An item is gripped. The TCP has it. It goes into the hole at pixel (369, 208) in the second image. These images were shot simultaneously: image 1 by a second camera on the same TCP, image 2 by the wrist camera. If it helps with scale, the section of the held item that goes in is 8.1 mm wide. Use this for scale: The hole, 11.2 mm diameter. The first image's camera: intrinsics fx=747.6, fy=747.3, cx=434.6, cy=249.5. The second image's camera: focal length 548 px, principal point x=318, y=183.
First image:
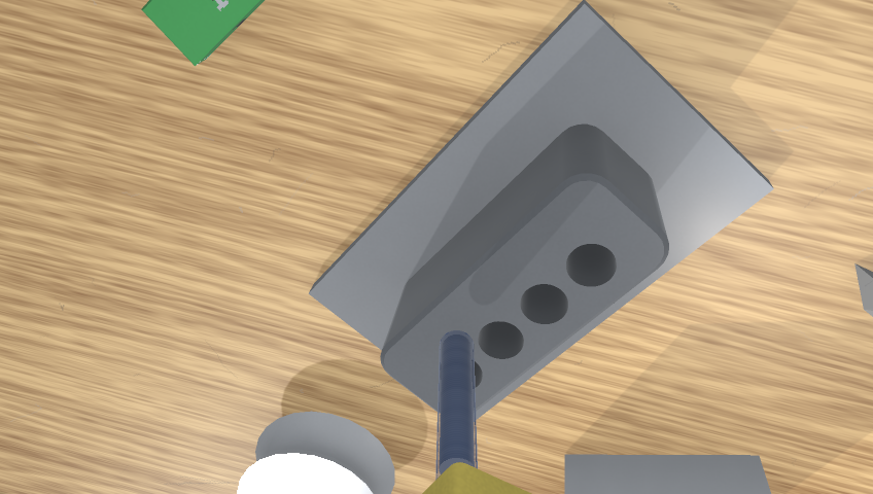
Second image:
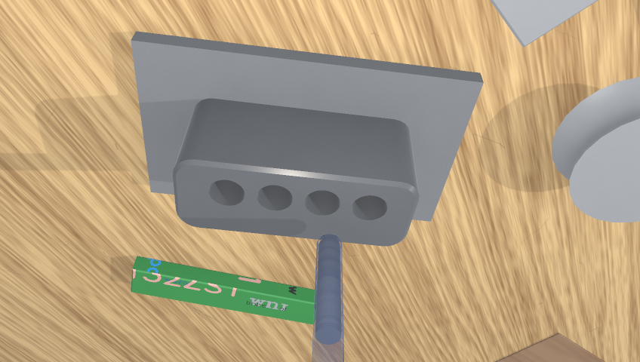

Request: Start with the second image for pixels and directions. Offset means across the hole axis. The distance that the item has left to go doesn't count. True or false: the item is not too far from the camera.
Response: False

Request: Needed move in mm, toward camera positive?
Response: 8 mm

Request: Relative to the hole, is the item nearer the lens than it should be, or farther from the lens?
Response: Farther

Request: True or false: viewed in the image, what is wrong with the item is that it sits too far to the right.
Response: False

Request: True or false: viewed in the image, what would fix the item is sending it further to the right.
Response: True

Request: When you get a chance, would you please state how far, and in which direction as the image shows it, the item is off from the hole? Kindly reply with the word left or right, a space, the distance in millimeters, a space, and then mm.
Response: left 13 mm

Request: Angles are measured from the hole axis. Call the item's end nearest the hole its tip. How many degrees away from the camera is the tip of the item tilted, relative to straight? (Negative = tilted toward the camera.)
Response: 9°

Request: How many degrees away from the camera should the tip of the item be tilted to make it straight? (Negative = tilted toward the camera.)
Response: -9°

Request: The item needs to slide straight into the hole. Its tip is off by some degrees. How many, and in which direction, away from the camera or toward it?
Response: 9 degrees, away from the camera.
